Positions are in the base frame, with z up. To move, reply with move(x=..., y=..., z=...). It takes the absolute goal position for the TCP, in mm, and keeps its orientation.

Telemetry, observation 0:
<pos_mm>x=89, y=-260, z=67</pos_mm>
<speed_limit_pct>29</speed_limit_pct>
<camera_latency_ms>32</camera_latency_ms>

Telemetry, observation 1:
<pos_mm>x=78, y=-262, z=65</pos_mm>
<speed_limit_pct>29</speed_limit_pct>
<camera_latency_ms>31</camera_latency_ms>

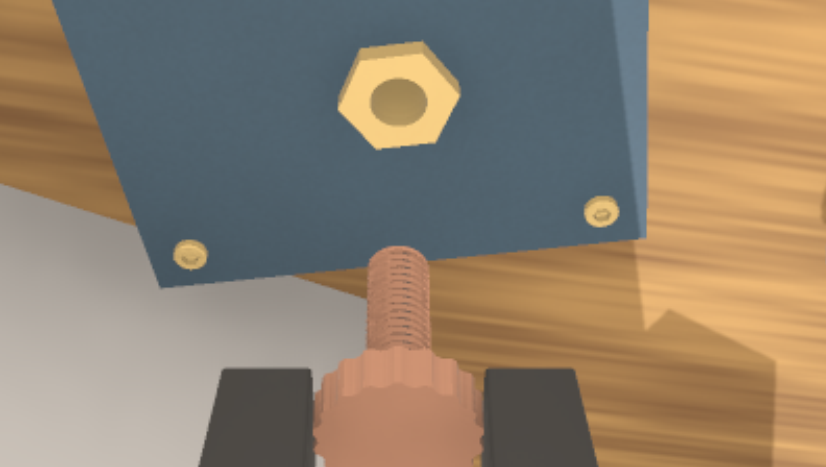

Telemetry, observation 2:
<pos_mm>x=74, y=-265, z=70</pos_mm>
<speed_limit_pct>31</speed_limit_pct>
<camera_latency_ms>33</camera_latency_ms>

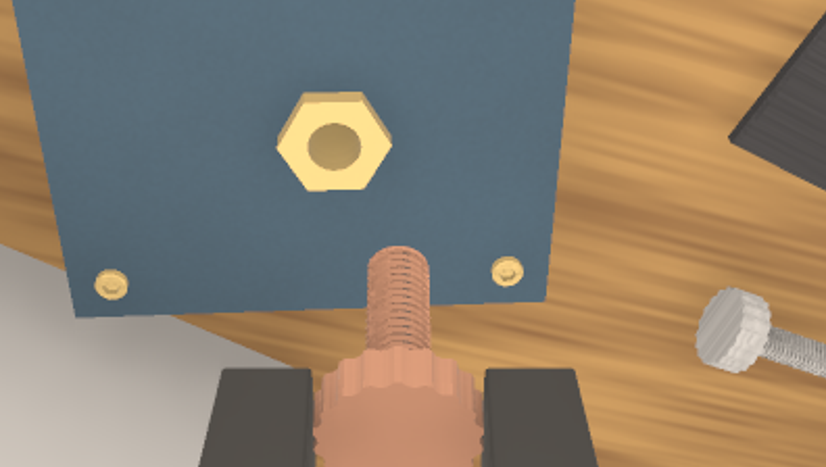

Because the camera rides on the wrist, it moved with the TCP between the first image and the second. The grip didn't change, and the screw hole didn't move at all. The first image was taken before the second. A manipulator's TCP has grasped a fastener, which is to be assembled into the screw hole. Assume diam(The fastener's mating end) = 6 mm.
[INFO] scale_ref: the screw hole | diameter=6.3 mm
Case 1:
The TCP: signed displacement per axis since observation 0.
x=-15, y=-5, z=3
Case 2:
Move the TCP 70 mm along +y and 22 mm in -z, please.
move(x=74, y=-195, z=48)
